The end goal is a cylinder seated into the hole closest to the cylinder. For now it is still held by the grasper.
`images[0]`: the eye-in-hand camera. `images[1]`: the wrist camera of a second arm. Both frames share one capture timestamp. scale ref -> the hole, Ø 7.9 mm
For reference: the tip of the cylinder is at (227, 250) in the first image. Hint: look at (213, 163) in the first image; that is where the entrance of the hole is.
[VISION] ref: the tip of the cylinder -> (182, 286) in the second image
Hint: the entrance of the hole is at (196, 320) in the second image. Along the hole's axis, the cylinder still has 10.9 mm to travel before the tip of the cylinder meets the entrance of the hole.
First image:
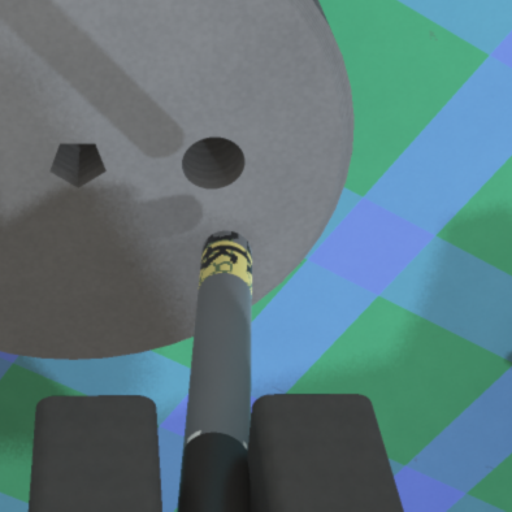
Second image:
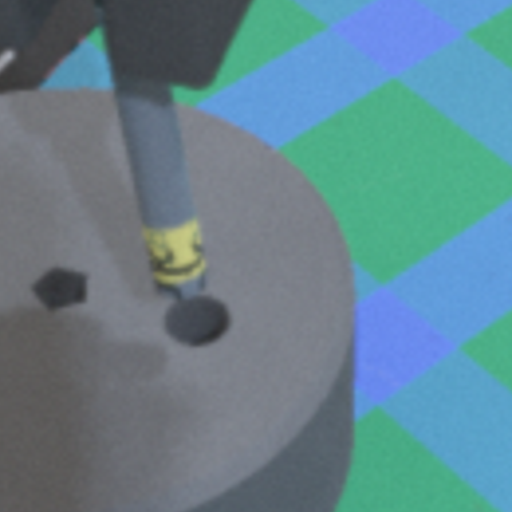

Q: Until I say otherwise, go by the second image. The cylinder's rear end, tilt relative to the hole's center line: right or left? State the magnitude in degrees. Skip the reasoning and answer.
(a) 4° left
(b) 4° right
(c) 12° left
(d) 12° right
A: a
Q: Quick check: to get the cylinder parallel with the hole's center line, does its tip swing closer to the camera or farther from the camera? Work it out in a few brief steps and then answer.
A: If it were straight, the cylinder would be seen about 42° from end-on
It's seen about 54° from end-on
Its rear end leans 54 - 42 = 12° farther from the camera, so its tip points closer to the camera
Final answer: farther
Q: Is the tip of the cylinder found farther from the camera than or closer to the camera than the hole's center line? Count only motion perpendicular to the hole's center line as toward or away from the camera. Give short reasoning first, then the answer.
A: The second image: tip at (182, 286), hole at (196, 320)
The first image: tip at (227, 250), hole at (213, 163)
Let g be the gap along the axis, d the offset away from the second image's camera, and s the offset to the right in the second image
s ≈ -1.2 mm
In the second image it looks 3.8 mm out along the axis: 0.66 g + 0.75 d = 3.8
In the first image it looks 10.2 mm out along the axis: 0.59 g - 0.79 d - 0.19 s = 10.2
Solving: g = 10.9 mm, d = -4.5 mm
Final answer: closer
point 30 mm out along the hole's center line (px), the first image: (243, 342)
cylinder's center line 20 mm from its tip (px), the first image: (221, 357)
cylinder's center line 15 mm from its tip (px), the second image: (158, 169)
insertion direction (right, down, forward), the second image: [-0.04, 0.55, 0.84]
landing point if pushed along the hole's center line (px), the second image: (189, 350)
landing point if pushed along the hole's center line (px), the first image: (217, 193)
